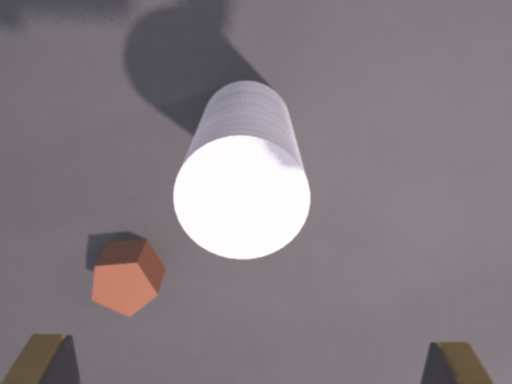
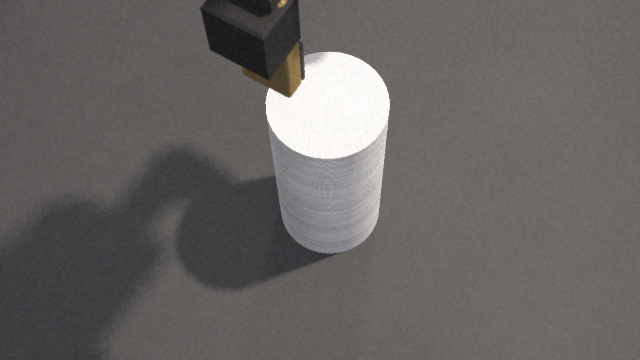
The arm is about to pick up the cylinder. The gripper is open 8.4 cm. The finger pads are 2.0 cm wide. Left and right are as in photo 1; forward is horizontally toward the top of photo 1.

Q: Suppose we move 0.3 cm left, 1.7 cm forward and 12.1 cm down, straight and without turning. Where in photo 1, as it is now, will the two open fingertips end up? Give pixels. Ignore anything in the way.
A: (158, 142) and (335, 146)

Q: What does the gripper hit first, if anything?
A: Nothing

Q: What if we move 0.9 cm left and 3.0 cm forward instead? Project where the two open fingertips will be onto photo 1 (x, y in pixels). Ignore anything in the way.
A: (15, 259) and (404, 268)
